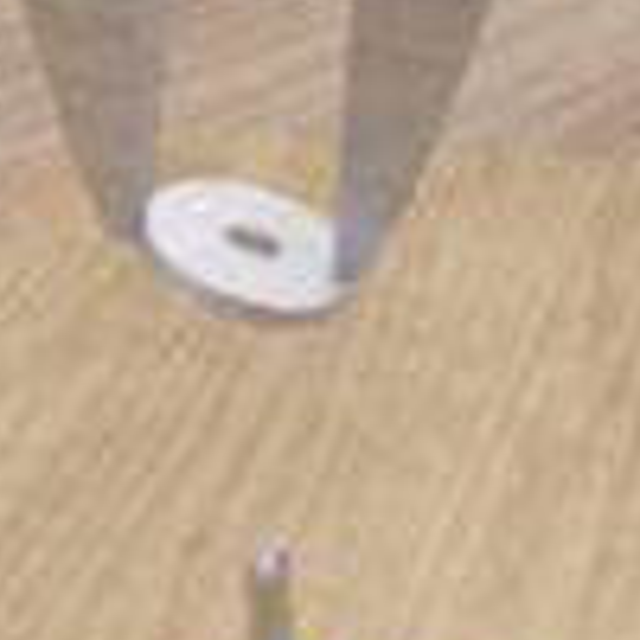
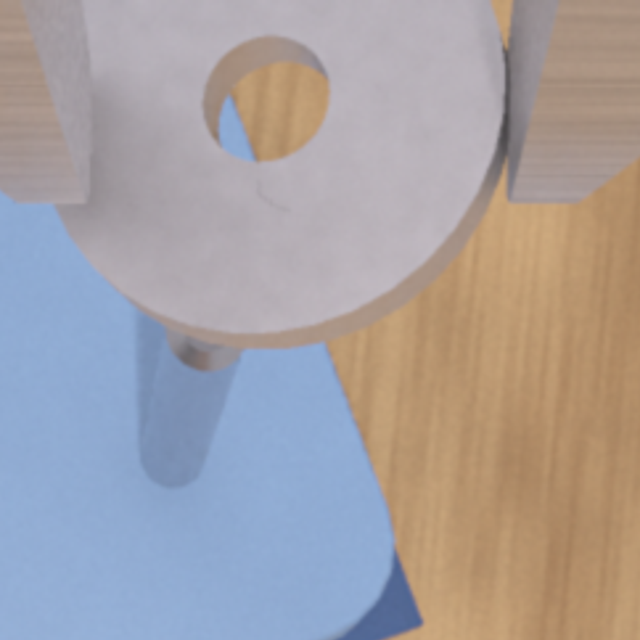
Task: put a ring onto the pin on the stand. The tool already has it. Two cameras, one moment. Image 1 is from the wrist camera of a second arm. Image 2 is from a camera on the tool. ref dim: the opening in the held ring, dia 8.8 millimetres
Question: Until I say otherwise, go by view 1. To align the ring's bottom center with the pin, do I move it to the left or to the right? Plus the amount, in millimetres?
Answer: 1.0 mm right
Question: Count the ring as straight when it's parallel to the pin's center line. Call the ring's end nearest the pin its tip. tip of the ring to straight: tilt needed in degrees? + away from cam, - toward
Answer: -4.8°
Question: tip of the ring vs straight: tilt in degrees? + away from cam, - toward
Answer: +4.8°
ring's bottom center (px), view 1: (245, 266)
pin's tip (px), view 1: (266, 550)
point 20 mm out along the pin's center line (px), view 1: (261, 442)
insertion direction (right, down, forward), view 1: [0.04, 0.86, 0.50]
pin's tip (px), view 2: (208, 326)
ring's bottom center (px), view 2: (280, 123)
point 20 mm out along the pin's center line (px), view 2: (226, 258)
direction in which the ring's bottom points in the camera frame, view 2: [0.21, 0.11, 0.97]
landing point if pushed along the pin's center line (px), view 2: (219, 329)
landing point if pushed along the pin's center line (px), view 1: (259, 549)
